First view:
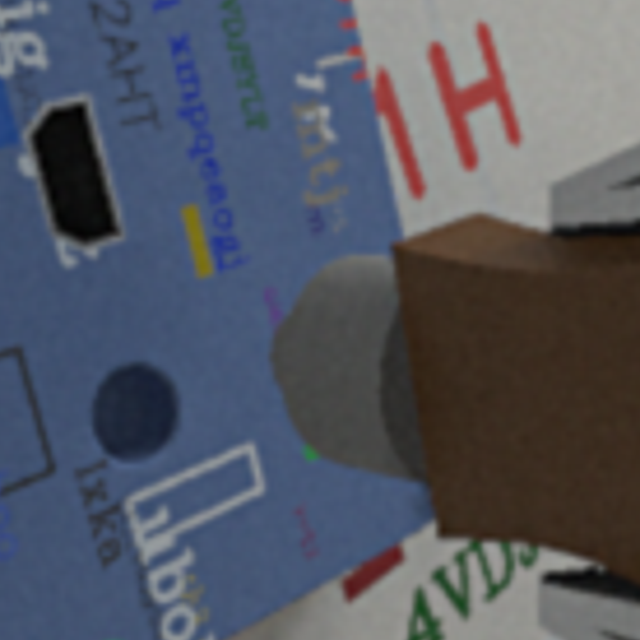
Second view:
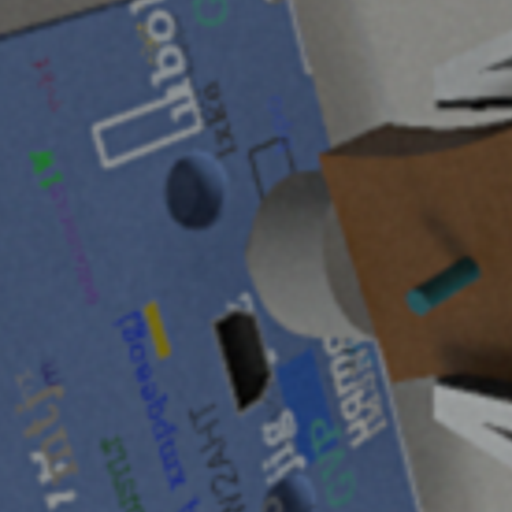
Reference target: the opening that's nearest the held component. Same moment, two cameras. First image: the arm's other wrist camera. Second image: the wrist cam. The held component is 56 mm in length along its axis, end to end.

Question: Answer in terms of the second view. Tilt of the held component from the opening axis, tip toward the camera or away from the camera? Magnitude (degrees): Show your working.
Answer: If it were straight, the held component would be seen about 41° from end-on
It's seen about 38° from end-on
Its back end leans 41 - 38 = 3° toward the camera, so its tip points away from the camera
Answer: 3° away
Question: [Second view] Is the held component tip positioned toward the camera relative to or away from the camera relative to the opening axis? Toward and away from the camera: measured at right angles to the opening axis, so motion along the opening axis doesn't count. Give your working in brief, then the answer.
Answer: The second view: tip at (276, 254), opening at (197, 190)
The first view: tip at (308, 352), opening at (136, 415)
Let g be the gap along the axis, d the offset away from the second view's camera, and s the offset downward in the second view
s ≈ 9.5 mm
In the second view it looks 12.2 mm out along the axis: 0.6 g + 0.8 d - 0.03 s = 12.2
In the first view it looks 19.0 mm out along the axis: 0.52 g - 0.85 d - 0.02 s = 19.0
Solving: g = 28.0 mm, d = -5.4 mm
Answer: Toward
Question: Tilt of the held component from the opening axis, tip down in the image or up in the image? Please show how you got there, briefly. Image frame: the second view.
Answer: Tip at (276, 254)
30 mm back along its center line: (419, 250)
If it were straight, that would be at (426, 268)
The difference has a component of 16.9 px up in the image
At about 7.7 px/mm, that's 16.9 / 7.7 = 2.2 mm
Its back end leans asin(2.2 / 30) = 4° that way, so its tip points down in the image
Answer: Down
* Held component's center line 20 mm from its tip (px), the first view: (429, 371)
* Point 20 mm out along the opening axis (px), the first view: (224, 425)
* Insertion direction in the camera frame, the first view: [-0.65, 0.00, 0.76]
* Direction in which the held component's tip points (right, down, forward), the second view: [-0.63, 0.08, 0.77]
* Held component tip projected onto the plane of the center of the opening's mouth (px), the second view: (168, 244)
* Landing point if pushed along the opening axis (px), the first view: (178, 347)
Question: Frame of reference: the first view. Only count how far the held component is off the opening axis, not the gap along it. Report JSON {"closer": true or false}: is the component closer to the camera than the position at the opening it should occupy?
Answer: {"closer": false}
